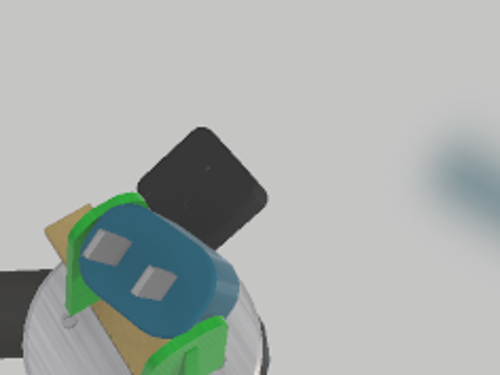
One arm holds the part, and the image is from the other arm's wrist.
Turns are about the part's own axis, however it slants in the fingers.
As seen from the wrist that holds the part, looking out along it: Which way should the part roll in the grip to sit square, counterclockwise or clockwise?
Counterclockwise
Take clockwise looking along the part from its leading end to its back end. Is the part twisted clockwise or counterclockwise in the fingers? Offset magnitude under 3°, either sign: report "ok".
Counterclockwise
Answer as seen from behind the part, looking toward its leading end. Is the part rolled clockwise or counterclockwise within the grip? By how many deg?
Clockwise, 18.8°
